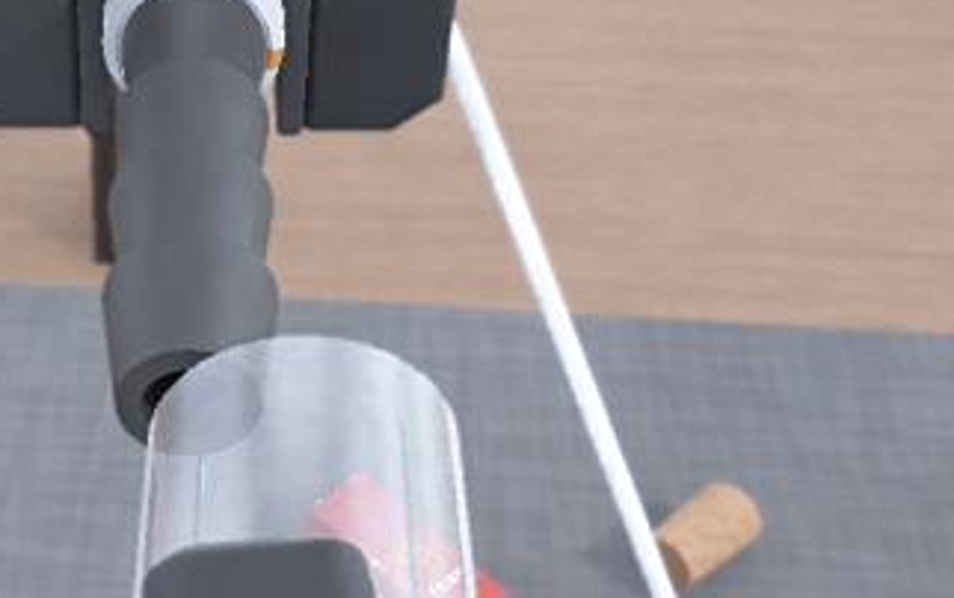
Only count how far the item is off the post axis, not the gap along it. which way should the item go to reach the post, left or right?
left

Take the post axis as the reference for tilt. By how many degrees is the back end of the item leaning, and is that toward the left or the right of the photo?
2°, toward the left.

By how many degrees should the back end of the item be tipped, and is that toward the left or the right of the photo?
2°, toward the right.
